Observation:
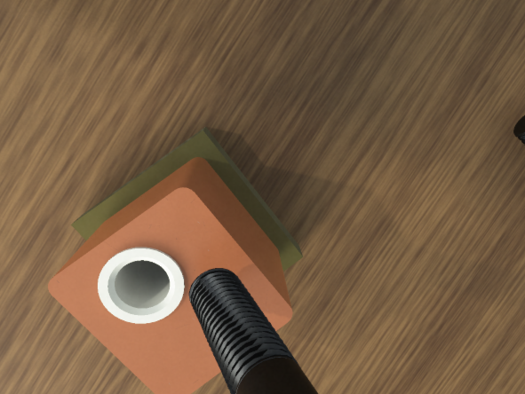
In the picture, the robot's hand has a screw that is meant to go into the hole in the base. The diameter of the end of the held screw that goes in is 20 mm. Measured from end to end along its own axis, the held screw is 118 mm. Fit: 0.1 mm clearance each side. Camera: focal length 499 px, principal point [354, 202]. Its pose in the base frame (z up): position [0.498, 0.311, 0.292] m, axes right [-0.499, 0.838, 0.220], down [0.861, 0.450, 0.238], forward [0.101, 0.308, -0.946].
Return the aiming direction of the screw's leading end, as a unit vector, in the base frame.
[0.08, -0.27, -0.96]
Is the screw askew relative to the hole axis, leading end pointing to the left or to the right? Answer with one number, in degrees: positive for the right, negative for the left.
-16
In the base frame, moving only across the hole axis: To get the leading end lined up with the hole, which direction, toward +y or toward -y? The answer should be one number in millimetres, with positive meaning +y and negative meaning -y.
-24
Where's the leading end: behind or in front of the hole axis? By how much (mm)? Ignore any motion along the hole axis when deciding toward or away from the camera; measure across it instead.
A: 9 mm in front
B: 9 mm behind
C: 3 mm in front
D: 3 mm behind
A
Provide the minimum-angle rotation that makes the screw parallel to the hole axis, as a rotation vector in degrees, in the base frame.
[16, 4, 0]
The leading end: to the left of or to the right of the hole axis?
right
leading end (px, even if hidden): [215, 290]
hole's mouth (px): [141, 286]
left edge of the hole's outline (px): [114, 280]
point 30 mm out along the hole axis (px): [125, 322]
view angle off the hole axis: 25°
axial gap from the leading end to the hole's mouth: 10 mm
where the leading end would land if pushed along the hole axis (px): [216, 280]
